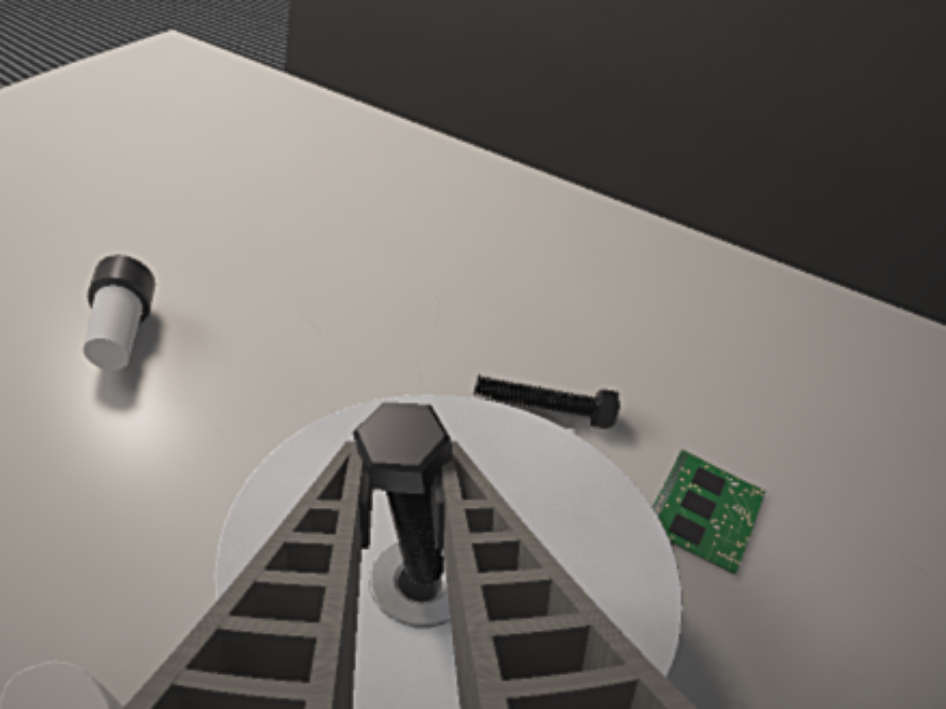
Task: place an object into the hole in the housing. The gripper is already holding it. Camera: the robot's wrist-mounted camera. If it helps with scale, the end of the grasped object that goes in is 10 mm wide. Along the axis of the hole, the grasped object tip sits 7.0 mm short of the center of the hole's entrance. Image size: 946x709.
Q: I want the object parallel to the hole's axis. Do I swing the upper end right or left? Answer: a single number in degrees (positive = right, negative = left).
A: 12
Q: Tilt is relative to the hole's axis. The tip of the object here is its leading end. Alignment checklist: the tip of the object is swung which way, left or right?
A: right
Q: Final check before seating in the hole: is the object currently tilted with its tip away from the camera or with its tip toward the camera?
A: It is tilted with its tip 4° away from the camera.
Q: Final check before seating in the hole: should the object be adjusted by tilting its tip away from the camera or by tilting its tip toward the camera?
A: It should be adjusted by tilting its tip 4° toward the camera.
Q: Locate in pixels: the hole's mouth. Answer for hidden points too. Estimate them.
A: (420, 580)
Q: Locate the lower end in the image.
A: (424, 568)
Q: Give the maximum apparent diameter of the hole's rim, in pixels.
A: 45
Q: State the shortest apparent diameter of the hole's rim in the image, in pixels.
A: 38
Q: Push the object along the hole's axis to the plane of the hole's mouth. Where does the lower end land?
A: (420, 579)
